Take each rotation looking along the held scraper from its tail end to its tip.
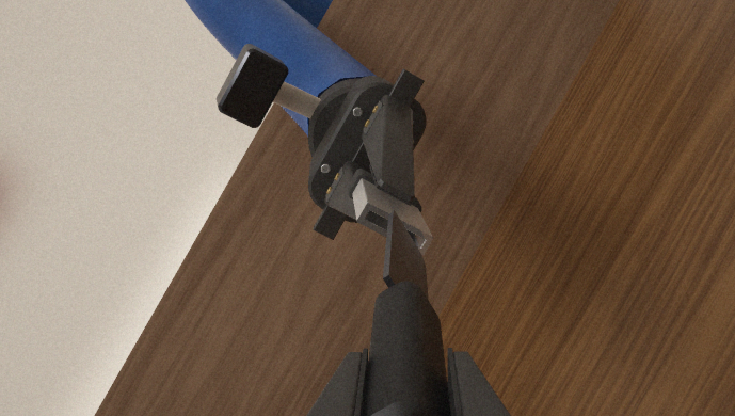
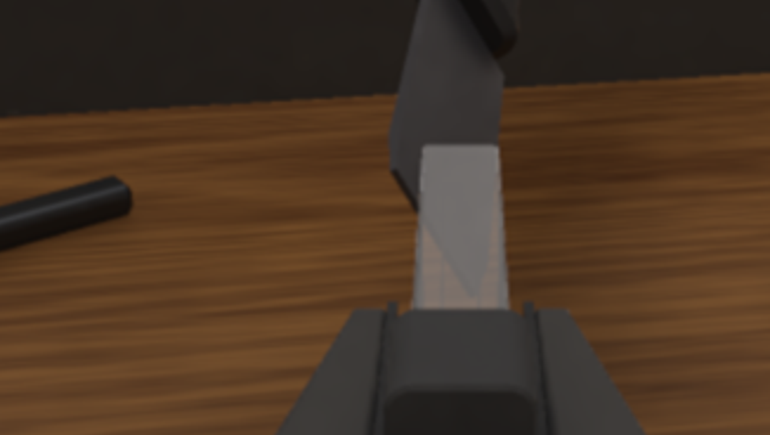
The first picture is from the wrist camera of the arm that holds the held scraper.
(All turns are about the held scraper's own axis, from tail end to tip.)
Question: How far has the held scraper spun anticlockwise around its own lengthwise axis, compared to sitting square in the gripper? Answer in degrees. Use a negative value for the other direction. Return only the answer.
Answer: 30
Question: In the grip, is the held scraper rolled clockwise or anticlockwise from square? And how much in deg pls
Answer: Anticlockwise, 30 deg
